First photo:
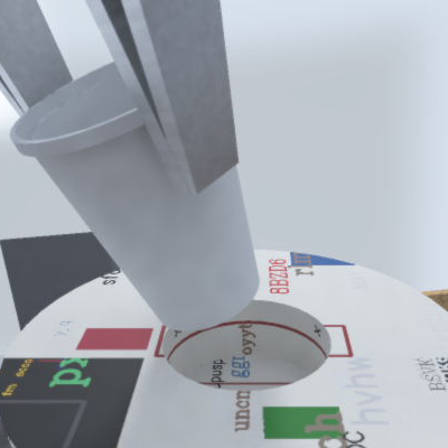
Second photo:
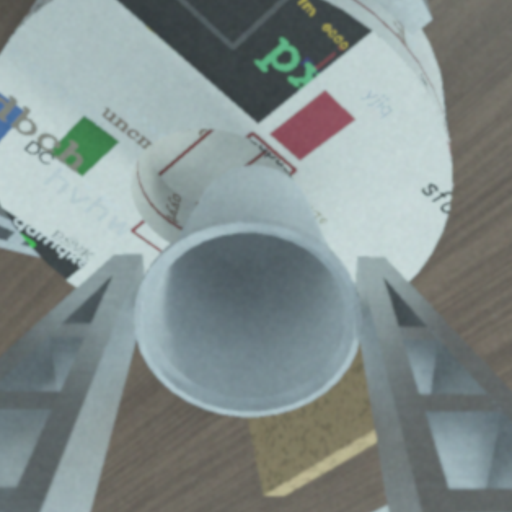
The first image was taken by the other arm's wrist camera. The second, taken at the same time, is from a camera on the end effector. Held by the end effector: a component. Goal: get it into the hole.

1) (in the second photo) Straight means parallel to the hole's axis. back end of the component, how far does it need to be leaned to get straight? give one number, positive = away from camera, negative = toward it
+19°
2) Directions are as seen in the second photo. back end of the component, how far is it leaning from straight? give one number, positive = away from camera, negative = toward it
-19°
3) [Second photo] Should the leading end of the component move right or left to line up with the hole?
Left
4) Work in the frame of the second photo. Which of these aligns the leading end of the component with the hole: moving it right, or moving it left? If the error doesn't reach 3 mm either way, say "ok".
Left
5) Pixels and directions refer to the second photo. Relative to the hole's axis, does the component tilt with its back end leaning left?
No
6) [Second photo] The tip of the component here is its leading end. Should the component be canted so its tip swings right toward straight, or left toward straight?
Right
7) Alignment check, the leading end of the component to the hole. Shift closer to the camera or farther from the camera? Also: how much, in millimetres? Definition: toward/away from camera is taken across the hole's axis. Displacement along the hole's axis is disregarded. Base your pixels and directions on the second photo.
Farther, 4.3 mm
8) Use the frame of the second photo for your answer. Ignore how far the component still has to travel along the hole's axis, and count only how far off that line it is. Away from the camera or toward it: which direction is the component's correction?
Away from the camera.
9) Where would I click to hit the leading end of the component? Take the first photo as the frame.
x=207, y=294
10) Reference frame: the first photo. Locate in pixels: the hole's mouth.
x=247, y=339
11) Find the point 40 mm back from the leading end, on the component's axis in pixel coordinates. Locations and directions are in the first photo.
x=119, y=101
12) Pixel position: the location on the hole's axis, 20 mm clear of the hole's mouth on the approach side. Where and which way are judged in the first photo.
x=245, y=253
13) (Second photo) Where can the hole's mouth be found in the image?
x=214, y=199
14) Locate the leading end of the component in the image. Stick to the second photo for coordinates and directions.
x=254, y=219
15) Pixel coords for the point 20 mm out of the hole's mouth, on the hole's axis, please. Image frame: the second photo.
x=199, y=263
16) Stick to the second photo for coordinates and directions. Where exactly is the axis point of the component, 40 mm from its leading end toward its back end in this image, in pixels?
x=249, y=319
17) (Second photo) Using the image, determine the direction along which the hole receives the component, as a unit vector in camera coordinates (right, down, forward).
[0.09, -0.73, 0.67]
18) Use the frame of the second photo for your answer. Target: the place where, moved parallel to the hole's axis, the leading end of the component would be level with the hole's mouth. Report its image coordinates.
x=258, y=194
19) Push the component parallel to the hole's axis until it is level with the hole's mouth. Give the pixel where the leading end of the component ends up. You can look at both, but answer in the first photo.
x=210, y=326
